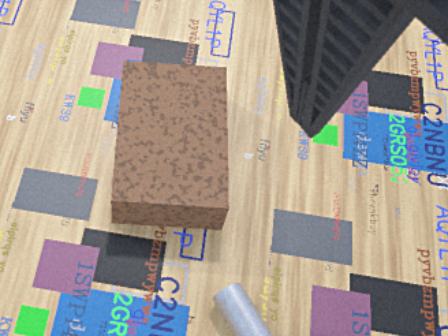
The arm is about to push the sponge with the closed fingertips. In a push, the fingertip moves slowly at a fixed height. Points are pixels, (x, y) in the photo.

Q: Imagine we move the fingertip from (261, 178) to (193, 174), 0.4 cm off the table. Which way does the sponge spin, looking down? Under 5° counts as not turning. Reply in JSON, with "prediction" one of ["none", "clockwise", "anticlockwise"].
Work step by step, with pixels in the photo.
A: In the photo, it goes mostly left.
The center of mass is at (170, 142). Projected to the push's height, it's at (169, 151).
The push's line passes below the center of mass.
Pushing left, below the center of mass, turns it clockwise.
Answer: {"prediction": "clockwise"}
